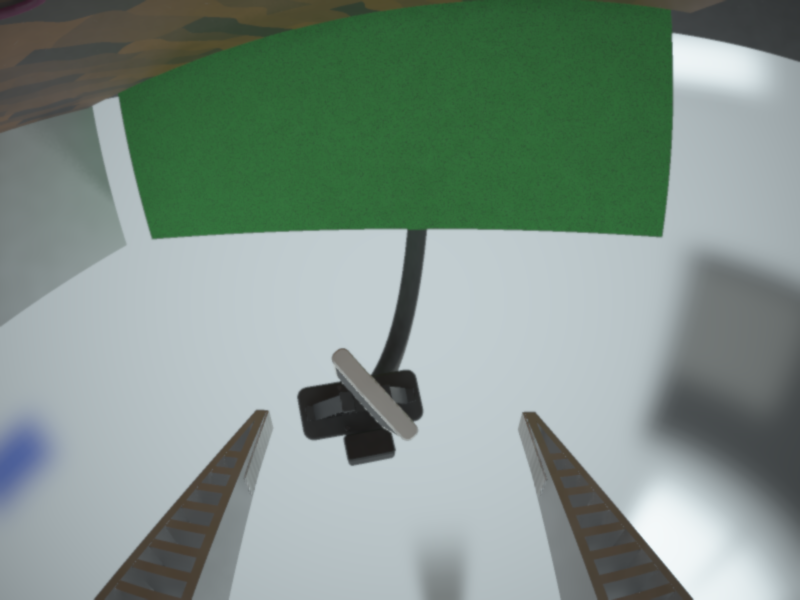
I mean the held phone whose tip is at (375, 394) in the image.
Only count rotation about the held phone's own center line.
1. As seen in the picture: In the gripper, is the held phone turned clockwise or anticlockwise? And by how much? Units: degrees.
31 deg anticlockwise

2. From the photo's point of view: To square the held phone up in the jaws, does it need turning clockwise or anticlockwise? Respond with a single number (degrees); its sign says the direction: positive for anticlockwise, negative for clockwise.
-31

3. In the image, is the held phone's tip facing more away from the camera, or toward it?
Toward
